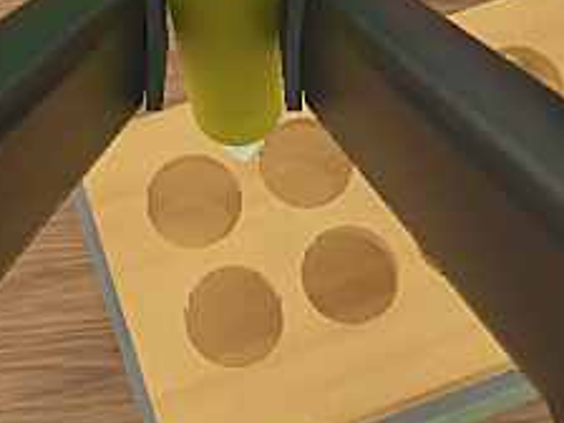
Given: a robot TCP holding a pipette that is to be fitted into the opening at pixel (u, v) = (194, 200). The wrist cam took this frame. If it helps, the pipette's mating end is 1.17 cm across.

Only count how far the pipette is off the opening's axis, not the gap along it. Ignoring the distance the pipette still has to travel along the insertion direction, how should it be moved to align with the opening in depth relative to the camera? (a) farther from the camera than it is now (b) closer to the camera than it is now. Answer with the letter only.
b
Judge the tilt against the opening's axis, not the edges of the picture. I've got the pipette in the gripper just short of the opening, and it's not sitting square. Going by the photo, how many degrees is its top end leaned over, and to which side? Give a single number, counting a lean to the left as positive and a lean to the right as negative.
2.8°
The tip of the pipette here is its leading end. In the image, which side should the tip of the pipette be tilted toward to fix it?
Left
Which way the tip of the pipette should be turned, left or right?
It should be turned to the left.
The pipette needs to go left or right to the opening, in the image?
Left
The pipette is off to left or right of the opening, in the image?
Right
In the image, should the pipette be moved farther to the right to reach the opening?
No
